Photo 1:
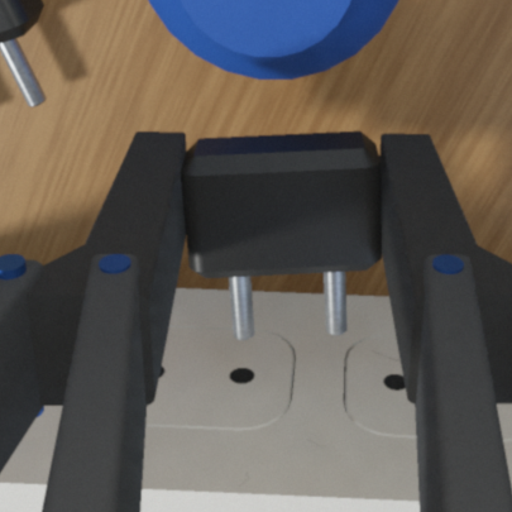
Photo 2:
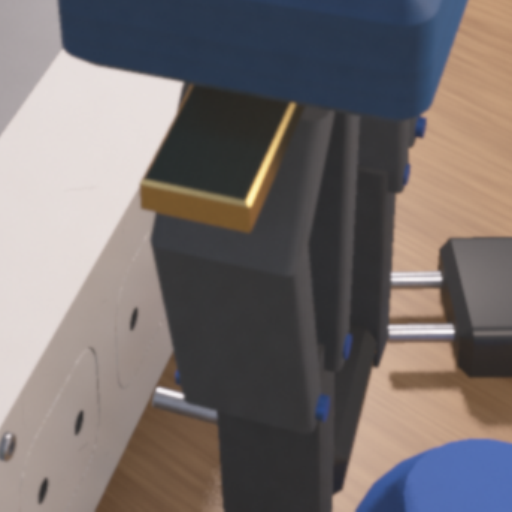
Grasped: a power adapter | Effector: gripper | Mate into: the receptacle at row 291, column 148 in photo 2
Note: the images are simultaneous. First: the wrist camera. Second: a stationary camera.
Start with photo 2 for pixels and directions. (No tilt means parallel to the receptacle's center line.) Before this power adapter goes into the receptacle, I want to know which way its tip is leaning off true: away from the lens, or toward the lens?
Toward the lens
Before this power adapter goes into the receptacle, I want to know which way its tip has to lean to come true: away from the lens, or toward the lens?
Away from the lens
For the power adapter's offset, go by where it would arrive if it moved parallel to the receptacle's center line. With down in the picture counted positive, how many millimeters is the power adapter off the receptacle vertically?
13.9 mm
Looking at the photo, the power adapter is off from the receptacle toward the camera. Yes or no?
Yes
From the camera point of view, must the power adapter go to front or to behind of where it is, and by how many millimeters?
To behind, 13.8 mm
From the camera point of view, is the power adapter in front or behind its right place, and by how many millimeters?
In front, 13.8 mm
